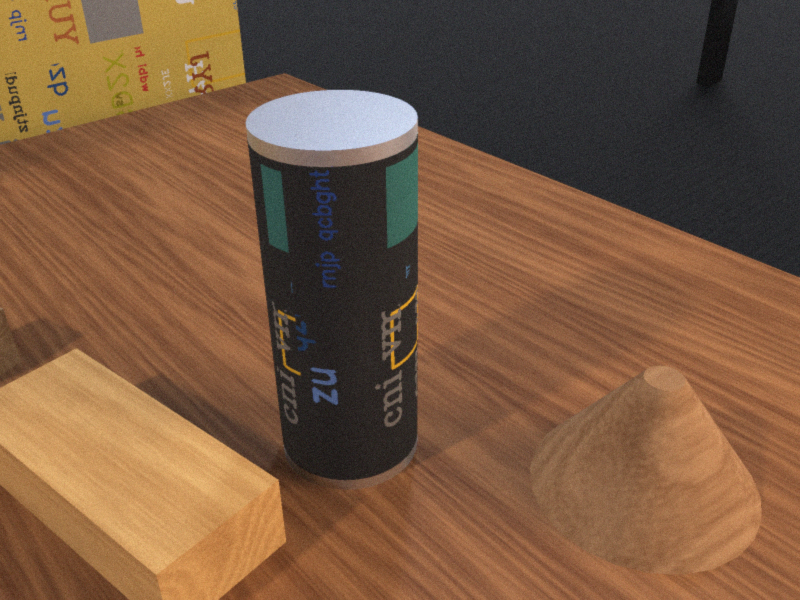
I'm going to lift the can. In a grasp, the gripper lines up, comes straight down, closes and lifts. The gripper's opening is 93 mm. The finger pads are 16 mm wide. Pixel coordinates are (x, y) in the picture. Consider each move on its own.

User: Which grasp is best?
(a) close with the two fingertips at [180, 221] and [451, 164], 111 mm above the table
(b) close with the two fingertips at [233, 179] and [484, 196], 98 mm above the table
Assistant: (a)

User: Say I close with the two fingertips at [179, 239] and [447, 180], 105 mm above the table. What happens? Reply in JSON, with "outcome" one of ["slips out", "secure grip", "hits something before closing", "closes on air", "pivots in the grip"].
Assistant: {"outcome": "secure grip"}

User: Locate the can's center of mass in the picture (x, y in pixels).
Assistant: [342, 299]

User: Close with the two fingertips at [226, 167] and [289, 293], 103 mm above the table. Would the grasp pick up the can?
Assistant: No

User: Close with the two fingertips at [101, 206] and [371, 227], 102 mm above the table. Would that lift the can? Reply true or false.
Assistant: false

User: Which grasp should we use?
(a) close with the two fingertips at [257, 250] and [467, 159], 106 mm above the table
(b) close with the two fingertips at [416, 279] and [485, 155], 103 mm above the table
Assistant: (a)

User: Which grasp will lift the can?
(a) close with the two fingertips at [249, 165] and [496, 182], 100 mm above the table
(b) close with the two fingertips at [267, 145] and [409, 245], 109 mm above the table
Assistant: (b)
